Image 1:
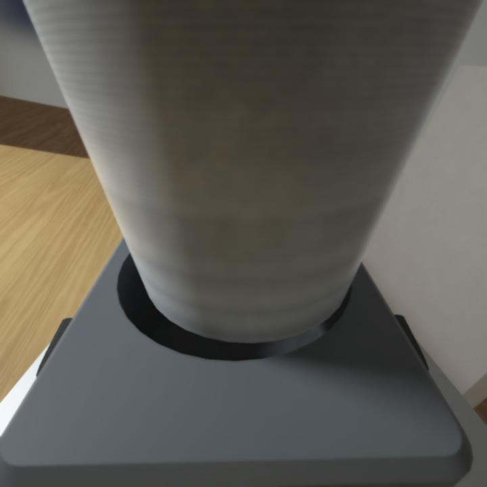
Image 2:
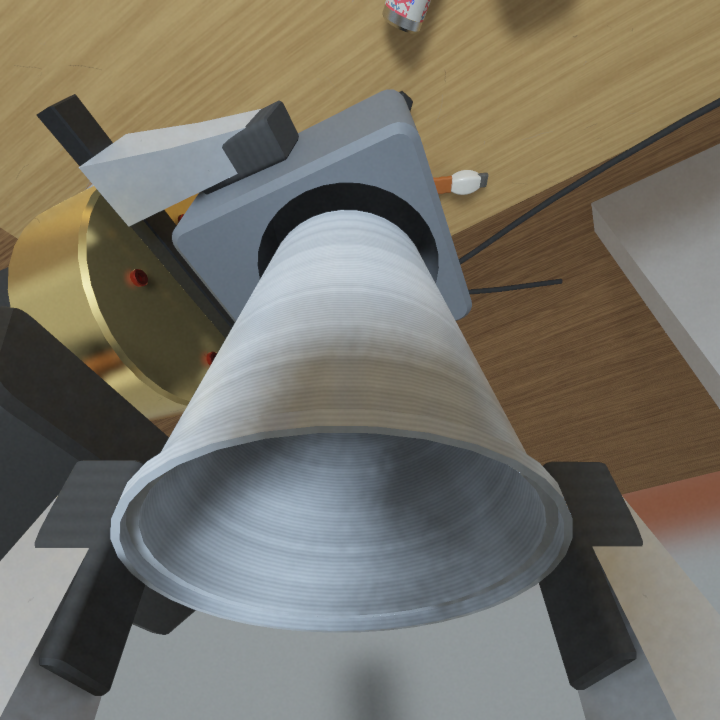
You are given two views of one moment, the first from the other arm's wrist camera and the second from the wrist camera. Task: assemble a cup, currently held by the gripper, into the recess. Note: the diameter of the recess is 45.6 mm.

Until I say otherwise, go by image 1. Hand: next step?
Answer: It's lined up and straight, so slide it straight in.
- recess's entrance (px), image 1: [235, 262]
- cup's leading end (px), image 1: [246, 261]
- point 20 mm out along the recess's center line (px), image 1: [235, 166]
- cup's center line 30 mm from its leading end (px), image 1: [249, 92]
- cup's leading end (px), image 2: [348, 284]
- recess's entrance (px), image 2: [348, 273]
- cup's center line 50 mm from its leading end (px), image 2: [346, 443]
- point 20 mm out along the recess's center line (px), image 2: [348, 321]
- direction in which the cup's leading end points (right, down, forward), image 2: [-0.01, -0.67, 0.74]
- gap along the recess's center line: 1.0 mm
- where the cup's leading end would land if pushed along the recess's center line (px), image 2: [348, 282]
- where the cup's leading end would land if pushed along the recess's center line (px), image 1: [246, 265]
